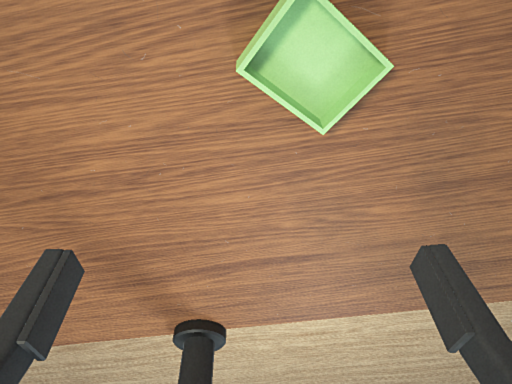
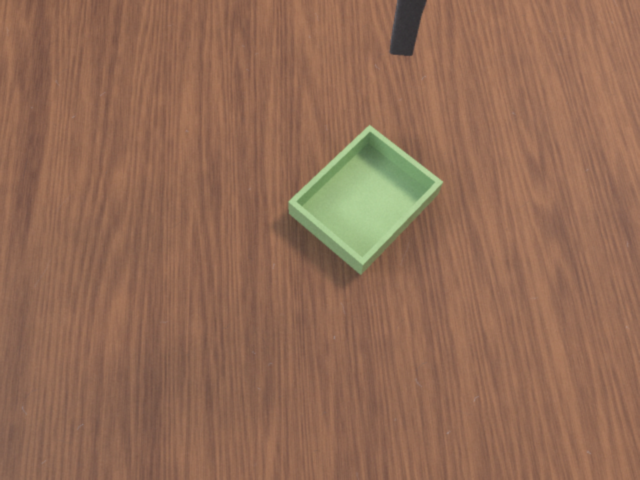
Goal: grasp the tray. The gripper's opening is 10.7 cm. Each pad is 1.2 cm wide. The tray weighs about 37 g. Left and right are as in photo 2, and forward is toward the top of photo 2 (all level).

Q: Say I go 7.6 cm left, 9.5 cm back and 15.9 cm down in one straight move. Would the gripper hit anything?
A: No
